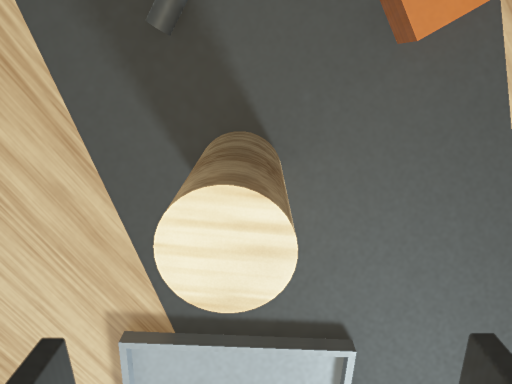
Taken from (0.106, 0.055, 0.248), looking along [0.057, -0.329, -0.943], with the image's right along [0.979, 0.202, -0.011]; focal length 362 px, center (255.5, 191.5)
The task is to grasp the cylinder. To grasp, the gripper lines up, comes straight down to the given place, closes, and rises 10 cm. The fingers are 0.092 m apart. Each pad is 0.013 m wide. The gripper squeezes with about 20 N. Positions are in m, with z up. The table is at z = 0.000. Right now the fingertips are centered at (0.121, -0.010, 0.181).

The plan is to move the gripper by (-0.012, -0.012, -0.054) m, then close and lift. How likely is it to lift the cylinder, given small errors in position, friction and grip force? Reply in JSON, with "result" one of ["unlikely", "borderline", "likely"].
{"result": "unlikely"}

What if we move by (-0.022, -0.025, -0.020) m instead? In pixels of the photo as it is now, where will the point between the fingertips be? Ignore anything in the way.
(178, 362)

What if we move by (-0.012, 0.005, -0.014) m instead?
(226, 298)
